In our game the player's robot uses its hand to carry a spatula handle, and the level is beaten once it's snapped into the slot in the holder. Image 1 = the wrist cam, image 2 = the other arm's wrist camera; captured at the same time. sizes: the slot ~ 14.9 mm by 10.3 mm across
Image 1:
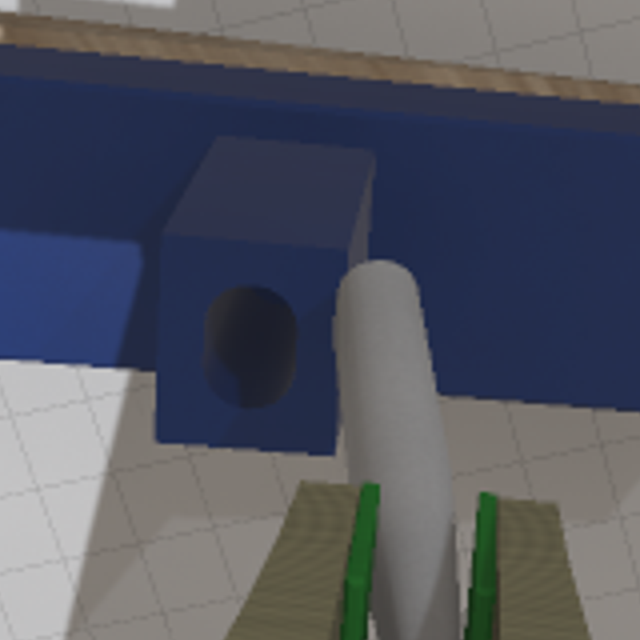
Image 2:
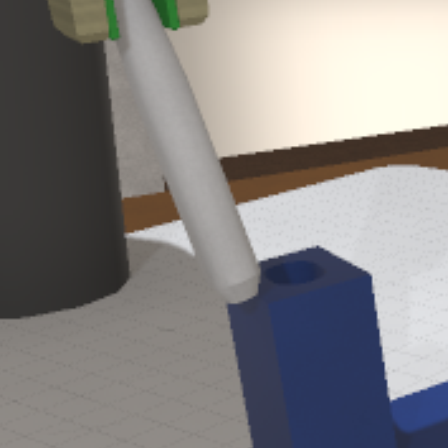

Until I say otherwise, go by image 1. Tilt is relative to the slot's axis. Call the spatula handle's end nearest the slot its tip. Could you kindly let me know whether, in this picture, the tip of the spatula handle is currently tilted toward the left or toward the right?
The tip is tilted toward the left.
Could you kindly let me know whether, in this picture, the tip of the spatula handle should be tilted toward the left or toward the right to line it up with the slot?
The tip should be tilted toward the right.
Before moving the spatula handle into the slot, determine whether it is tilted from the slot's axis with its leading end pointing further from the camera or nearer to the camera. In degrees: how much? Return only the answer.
nearer, 6°
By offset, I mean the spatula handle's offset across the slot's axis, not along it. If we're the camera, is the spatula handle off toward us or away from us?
toward us
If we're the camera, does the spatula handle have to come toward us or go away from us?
away from us
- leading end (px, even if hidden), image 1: (373, 297)
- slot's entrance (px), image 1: (249, 347)
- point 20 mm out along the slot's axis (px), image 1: (224, 417)
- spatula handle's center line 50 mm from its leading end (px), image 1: (411, 563)
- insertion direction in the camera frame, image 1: [-0.04, -0.32, 0.95]
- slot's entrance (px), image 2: (294, 272)
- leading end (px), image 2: (241, 296)
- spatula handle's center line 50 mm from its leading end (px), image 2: (139, 34)
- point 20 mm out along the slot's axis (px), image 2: (278, 173)
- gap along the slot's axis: 0.9 mm
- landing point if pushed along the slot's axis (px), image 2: (241, 301)
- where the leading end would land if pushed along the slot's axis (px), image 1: (373, 294)
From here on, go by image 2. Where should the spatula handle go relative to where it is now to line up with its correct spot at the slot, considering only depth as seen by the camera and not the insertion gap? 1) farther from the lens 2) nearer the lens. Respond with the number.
1
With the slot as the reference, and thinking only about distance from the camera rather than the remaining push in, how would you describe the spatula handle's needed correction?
Further from the camera
